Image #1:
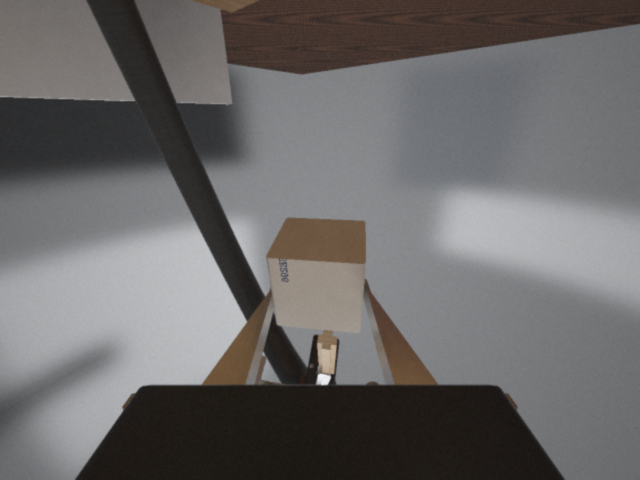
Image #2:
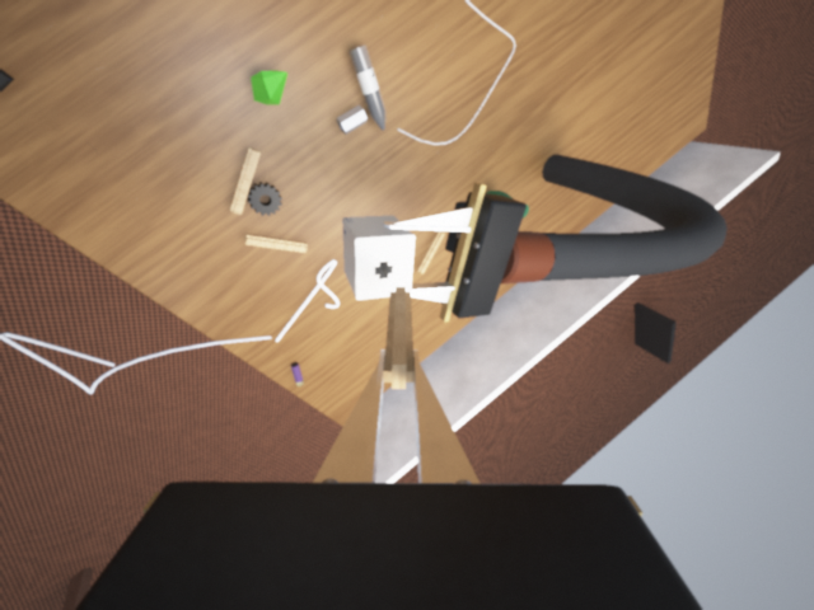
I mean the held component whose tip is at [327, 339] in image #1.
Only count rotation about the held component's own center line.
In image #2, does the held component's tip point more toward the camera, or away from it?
away
